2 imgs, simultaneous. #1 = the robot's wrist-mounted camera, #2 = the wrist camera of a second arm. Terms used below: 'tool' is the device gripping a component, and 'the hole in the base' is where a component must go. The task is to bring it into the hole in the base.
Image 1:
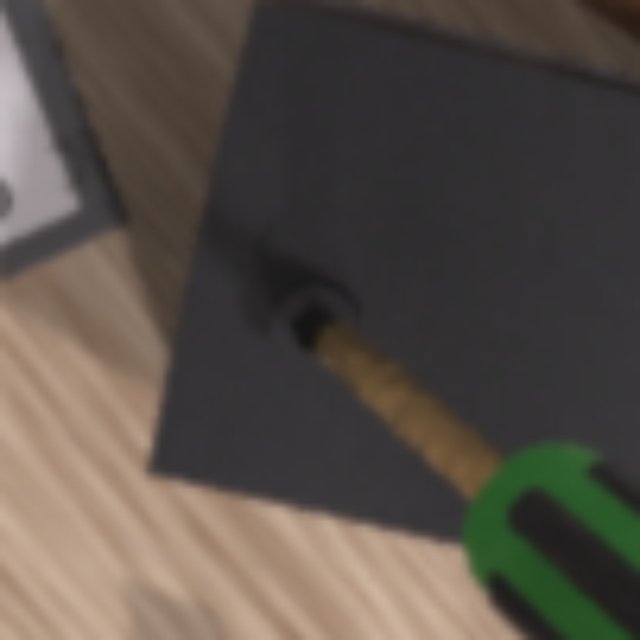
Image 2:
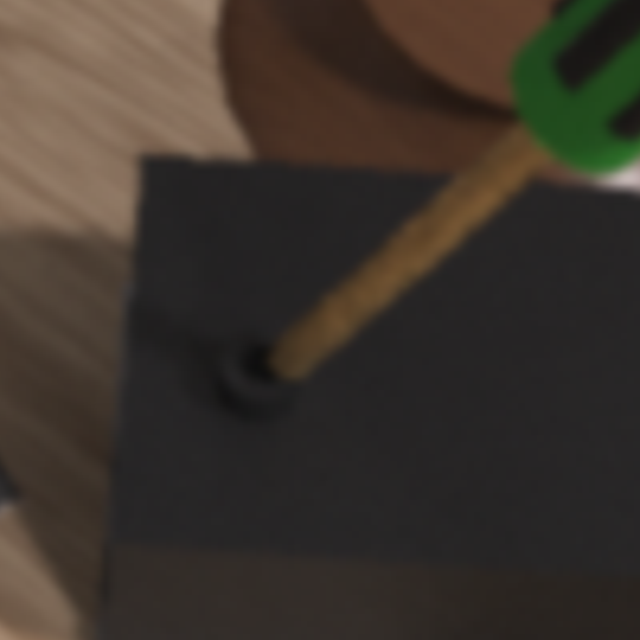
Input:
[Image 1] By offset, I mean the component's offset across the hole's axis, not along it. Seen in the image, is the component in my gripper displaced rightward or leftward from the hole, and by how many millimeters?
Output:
Rightward, 2.4 mm
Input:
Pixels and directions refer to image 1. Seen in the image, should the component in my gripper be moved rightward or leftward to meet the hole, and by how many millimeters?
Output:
Leftward, 2.4 mm
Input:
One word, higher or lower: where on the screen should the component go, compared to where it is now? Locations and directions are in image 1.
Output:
higher
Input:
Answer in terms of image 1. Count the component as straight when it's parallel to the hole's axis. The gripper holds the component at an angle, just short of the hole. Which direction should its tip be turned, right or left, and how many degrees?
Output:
Right, 21.3 degrees
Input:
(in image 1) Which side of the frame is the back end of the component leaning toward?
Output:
Right
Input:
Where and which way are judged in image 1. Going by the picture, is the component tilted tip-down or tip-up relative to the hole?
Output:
tip-up
